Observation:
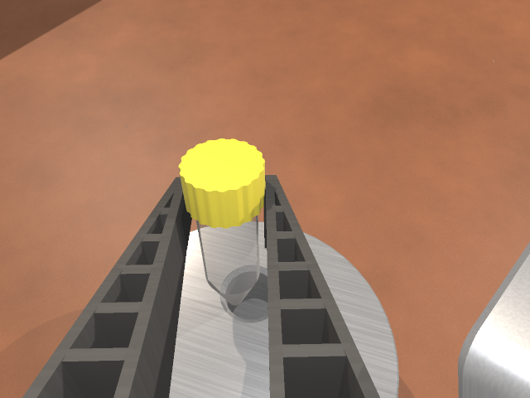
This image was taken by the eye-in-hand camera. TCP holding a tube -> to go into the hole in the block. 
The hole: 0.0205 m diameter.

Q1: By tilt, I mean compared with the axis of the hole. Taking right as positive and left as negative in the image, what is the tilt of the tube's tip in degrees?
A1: -2.3°
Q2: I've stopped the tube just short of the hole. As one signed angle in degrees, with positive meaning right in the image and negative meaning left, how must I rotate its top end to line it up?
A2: -2.3°
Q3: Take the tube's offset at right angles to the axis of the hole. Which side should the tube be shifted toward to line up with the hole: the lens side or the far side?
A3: the far side
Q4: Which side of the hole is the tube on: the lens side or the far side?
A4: the lens side
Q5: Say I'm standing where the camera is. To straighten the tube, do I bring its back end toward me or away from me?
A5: Toward
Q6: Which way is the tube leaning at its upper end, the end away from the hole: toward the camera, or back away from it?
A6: Back away from it
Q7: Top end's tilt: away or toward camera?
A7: away
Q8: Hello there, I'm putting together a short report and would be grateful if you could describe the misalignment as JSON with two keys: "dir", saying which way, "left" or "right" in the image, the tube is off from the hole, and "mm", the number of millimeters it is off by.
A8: {"dir": "left", "mm": 6.3}
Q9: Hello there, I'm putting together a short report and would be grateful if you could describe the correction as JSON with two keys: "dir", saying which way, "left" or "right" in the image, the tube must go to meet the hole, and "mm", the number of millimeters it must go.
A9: {"dir": "right", "mm": 6.3}
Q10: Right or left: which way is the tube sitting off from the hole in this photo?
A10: left
